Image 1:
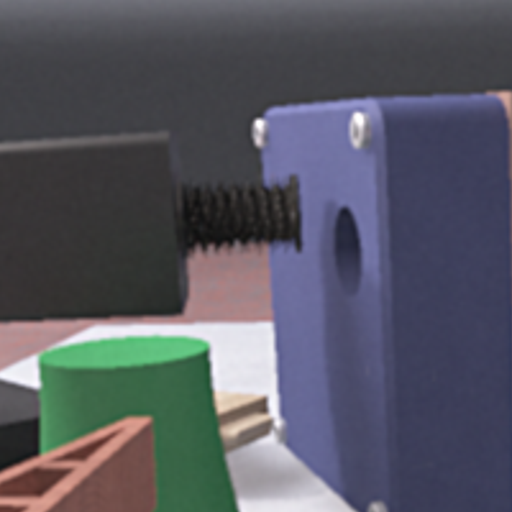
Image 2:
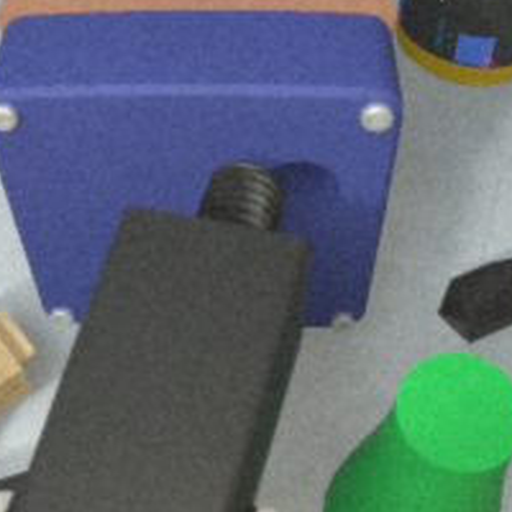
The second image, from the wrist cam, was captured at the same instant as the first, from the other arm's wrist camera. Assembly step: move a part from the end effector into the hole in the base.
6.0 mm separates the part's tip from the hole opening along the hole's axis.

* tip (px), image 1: (299, 213)
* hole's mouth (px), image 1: (347, 251)
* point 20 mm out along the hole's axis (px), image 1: (243, 259)
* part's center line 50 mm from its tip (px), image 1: (35, 227)
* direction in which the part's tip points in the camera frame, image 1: [0.99, -0.07, 0.12]
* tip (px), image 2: (248, 187)
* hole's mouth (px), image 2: (299, 189)
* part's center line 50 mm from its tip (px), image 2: (176, 404)
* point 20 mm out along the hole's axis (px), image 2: (300, 266)
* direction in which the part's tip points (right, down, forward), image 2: [0.26, -0.85, 0.46]
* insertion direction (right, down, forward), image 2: [0.04, -0.87, 0.49]
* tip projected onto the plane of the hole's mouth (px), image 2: (248, 165)
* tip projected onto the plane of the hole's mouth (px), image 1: (329, 211)
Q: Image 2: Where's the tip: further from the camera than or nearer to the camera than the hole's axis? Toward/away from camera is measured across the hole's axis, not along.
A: nearer
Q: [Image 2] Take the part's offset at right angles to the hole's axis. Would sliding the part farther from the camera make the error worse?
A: No
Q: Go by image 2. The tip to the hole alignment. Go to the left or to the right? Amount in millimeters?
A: right, 10.3 mm
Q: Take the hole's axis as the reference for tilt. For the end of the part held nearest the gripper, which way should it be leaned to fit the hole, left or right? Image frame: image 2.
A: right
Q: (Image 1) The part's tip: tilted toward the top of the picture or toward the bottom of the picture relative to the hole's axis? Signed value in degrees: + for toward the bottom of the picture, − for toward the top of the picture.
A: 1
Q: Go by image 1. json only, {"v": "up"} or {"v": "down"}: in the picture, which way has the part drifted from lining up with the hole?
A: {"v": "up"}
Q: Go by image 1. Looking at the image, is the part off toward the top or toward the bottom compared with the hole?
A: It's off toward the top of the image.
